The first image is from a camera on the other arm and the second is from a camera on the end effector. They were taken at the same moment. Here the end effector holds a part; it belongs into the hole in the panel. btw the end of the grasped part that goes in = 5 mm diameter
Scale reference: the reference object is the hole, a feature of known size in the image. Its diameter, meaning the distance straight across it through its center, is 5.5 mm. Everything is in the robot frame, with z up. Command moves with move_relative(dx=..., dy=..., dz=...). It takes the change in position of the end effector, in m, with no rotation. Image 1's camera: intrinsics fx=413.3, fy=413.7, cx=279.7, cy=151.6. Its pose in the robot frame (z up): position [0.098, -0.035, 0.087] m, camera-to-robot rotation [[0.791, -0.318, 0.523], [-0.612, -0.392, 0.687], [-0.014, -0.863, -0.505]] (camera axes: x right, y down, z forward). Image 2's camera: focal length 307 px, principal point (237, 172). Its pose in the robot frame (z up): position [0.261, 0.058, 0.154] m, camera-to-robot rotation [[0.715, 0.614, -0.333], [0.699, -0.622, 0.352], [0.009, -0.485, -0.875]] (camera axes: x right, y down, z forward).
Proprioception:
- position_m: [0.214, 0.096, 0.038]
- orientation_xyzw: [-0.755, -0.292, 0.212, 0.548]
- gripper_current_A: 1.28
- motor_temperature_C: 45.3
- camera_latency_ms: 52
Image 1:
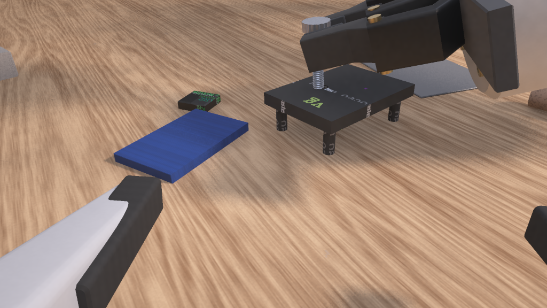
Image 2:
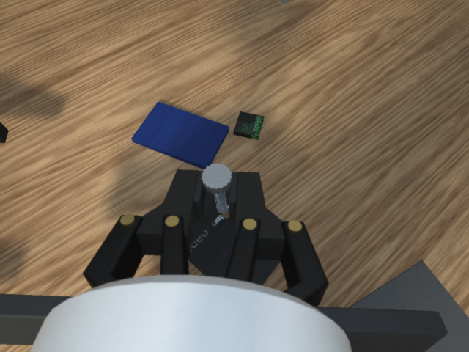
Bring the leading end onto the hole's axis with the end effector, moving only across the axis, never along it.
move_relative(dx=0.002, dy=0.000, dz=0.000)
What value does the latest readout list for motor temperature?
45.3 C
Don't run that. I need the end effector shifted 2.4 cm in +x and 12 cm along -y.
move_relative(dx=0.024, dy=-0.120, dz=0.000)
